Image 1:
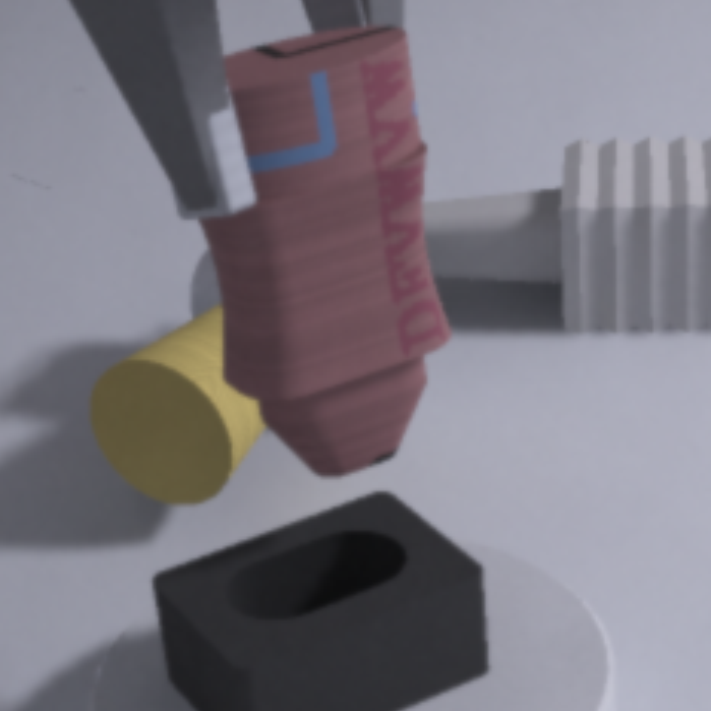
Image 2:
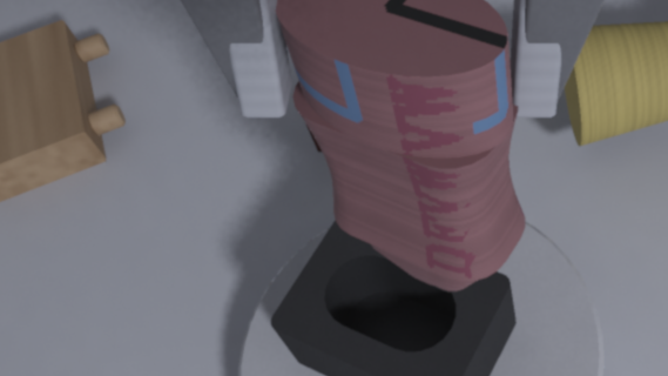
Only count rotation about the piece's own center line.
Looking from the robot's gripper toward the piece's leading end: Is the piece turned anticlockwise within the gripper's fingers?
no

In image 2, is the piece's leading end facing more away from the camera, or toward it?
away
